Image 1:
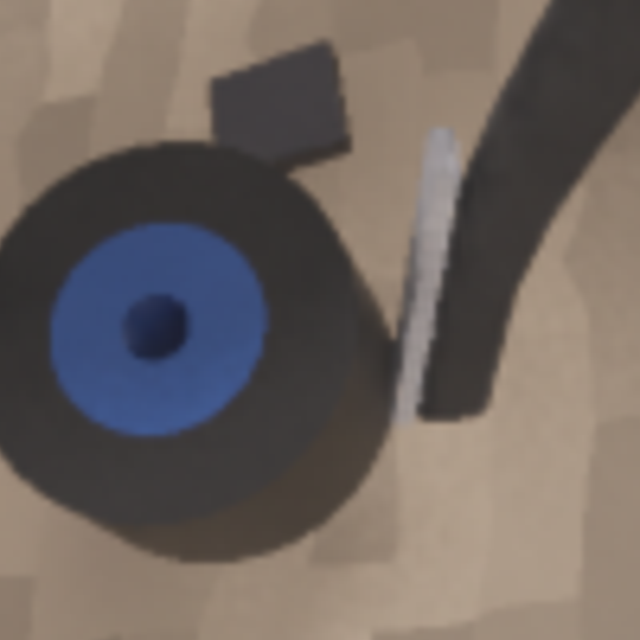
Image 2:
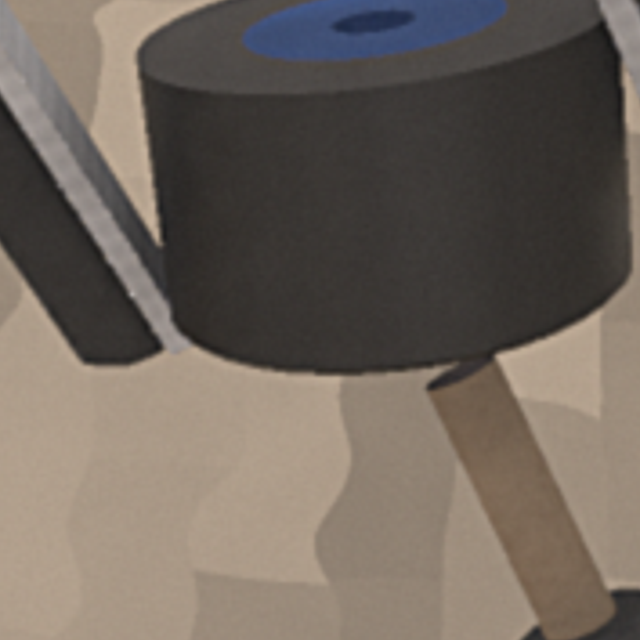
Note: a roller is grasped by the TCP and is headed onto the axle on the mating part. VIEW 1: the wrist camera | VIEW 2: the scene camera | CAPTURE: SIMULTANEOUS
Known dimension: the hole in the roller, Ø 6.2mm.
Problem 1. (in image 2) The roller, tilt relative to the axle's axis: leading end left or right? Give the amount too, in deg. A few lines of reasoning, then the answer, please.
Leading end at (398, 292)
20 mm back along its center line: (375, 36)
If it were straight, that would be at (285, 57)
The difference has a component of 89.6 px right
At about 13.7 px/mm, that's 89.6 / 13.7 = 6.5 mm
Its back end leans asin(6.5 / 20) = 19° that way, so its leading end points left
Answer: left, 19°
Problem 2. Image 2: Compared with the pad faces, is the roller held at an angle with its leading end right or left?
left
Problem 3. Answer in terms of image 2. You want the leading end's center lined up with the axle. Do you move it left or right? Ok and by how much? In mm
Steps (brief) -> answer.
Leading end at (398, 292), axle at (460, 371)
Gap along the axis ≈ 7.5 mm
Pushed straight on, it lands at (439, 377)
Its miss has a component of 21.1 px left
Scale that way ≈ 13.14 px/mm
Offset = 21.1 / 13.14 = 1.6 mm
Answer: right, 1.6 mm
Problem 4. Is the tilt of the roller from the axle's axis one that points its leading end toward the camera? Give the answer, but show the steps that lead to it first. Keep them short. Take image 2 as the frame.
If it were straight, the roller would be seen about 79° from end-on
It's seen about 70° from end-on
Its back end leans 79 - 70 = 9° toward the camera, so its leading end points away from the camera
Answer: no
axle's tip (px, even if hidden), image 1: (193, 388)
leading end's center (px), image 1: (218, 388)
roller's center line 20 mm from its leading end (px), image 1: (159, 330)
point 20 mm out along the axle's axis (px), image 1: (211, 351)
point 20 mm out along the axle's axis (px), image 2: (348, 139)
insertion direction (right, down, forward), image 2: [0.47, 0.85, 0.25]
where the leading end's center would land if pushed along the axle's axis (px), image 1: (211, 400)
